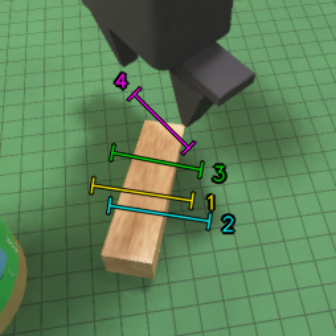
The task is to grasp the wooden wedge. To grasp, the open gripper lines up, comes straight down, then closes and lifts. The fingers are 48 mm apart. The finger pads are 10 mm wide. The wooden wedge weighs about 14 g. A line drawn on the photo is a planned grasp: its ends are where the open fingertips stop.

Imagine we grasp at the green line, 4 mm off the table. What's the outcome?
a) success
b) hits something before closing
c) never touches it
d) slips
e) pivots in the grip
a
